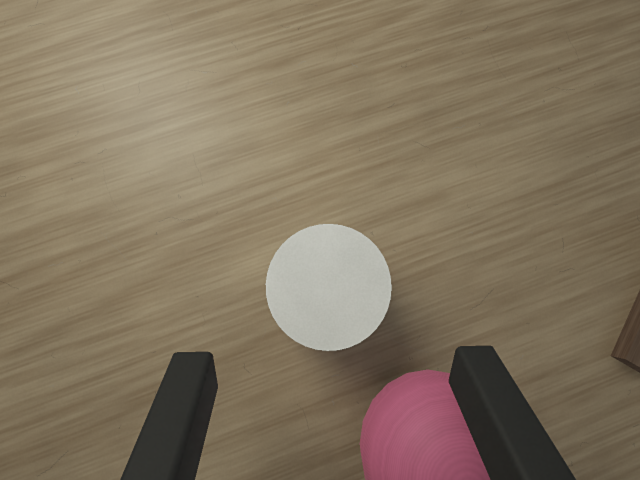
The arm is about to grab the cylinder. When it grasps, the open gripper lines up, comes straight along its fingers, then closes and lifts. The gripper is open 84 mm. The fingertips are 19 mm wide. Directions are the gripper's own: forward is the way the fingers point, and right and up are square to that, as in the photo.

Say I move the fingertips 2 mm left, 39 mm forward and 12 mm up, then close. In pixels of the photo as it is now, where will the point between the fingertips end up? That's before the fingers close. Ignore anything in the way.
(323, 277)

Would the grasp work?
Yes.

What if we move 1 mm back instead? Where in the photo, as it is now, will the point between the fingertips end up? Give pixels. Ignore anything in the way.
(335, 370)

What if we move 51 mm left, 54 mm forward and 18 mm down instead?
(225, 312)

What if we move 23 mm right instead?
(398, 365)

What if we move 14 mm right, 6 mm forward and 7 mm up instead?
(373, 338)

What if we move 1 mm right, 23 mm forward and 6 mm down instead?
(332, 336)

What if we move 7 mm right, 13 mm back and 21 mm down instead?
(357, 439)

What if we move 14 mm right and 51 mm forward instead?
(355, 285)

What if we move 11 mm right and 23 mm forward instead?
(357, 323)
